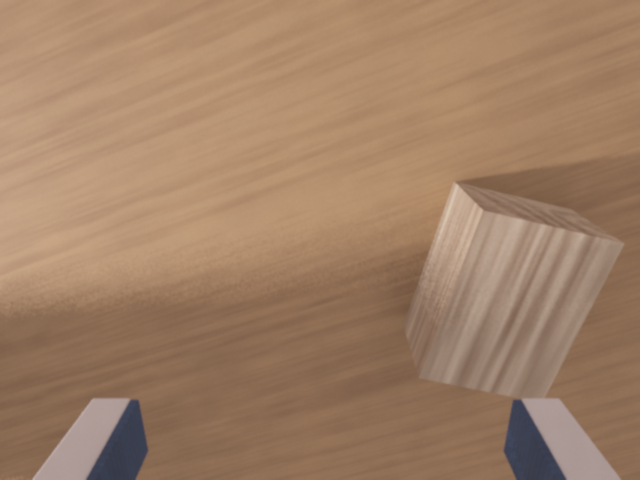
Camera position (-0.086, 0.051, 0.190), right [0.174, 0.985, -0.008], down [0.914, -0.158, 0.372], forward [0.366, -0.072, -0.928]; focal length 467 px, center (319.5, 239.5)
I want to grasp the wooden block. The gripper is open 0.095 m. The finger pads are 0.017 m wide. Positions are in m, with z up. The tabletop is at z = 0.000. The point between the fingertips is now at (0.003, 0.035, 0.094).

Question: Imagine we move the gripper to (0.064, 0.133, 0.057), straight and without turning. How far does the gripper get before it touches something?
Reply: All the way

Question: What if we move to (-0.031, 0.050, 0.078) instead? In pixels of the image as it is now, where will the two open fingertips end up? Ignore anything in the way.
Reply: (181, 275) and (539, 274)

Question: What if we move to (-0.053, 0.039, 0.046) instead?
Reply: (155, 172) and (457, 170)
